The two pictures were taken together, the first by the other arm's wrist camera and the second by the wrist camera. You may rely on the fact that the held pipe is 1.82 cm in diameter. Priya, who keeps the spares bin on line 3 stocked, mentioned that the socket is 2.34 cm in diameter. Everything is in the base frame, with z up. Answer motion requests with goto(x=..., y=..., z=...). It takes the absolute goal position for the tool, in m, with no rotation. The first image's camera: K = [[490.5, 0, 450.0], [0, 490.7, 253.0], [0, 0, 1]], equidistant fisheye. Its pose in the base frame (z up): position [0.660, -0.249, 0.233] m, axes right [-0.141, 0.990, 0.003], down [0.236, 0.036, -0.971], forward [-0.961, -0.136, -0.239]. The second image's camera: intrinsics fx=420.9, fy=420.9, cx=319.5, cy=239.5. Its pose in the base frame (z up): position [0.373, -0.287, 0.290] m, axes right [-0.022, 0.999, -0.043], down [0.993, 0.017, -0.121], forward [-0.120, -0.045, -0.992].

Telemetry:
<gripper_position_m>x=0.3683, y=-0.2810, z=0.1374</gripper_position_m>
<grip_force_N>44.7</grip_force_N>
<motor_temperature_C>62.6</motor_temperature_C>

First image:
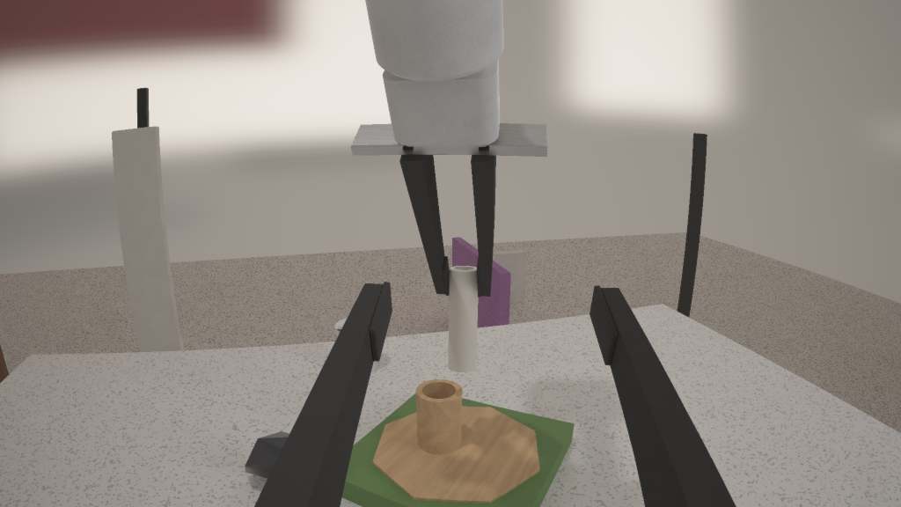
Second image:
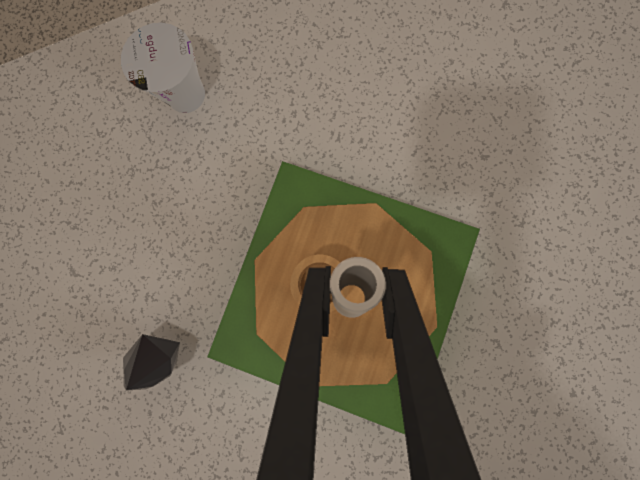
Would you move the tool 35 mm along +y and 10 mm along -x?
goto(x=0.3583, y=-0.2460, z=0.1374)

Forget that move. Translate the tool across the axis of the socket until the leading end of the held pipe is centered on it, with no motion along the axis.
goto(x=0.3615, y=-0.2974, z=0.1374)
